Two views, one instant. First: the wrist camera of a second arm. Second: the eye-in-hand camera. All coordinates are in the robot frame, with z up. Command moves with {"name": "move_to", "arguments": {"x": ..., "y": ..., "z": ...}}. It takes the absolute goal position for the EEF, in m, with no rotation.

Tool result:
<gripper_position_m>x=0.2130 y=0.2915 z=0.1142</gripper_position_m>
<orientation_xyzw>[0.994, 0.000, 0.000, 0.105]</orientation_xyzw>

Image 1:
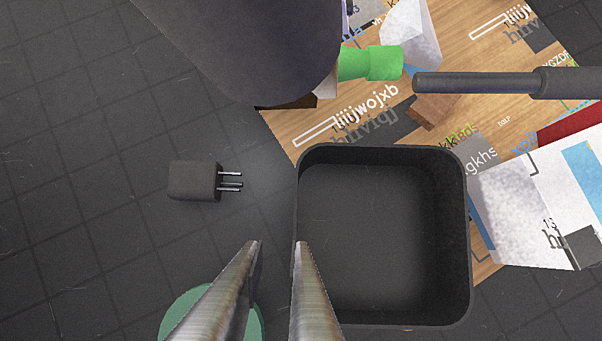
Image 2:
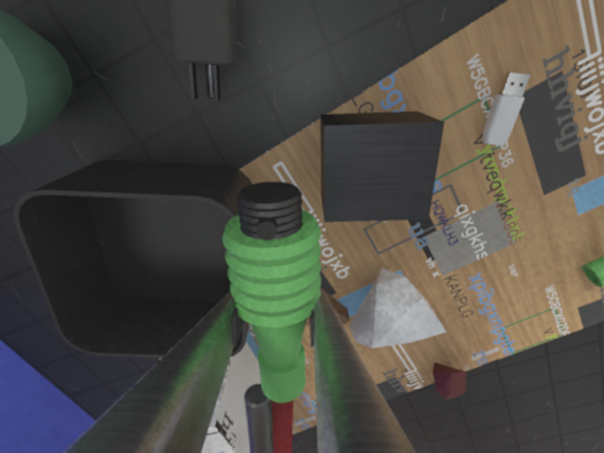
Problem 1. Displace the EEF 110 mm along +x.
{"name": "move_to", "arguments": {"x": 0.3230, "y": 0.2915, "z": 0.1142}}
